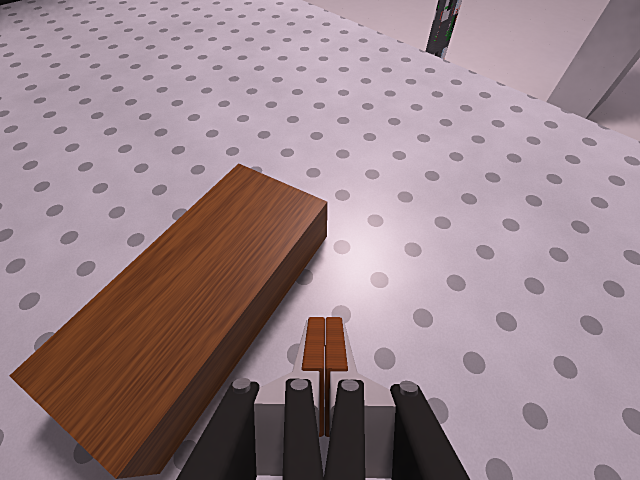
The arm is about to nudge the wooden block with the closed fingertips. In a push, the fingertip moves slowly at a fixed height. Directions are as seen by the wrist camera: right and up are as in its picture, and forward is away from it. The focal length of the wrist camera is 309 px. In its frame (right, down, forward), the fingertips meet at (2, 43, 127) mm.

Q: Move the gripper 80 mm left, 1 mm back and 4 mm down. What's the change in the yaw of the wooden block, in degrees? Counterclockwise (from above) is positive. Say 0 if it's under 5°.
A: -32

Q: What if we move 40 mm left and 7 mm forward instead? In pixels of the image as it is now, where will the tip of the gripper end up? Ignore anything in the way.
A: (234, 338)

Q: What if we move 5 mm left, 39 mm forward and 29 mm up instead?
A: (314, 266)
